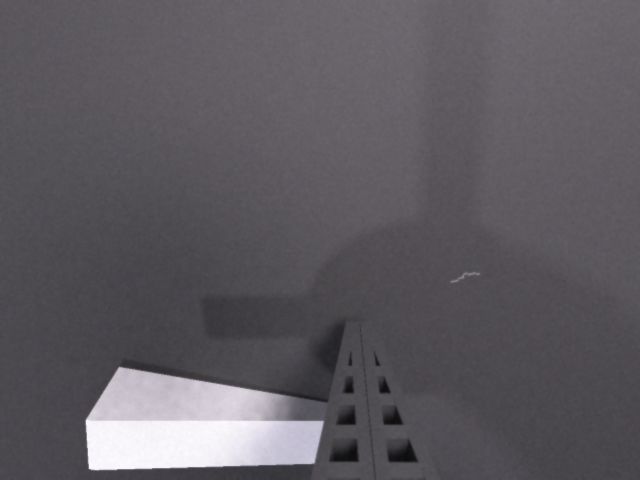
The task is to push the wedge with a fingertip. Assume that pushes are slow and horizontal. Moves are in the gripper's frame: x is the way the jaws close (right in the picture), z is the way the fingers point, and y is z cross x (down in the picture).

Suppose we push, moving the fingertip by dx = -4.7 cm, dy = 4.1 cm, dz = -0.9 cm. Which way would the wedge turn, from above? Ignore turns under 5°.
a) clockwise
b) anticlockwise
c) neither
a

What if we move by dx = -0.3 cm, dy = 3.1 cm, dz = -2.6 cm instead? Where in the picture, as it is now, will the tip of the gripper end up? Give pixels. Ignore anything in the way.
(350, 458)

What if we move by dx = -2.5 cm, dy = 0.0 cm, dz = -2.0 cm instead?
(274, 384)

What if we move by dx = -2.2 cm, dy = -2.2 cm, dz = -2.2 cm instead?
(277, 341)

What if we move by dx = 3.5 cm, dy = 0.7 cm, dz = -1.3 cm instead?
(476, 378)
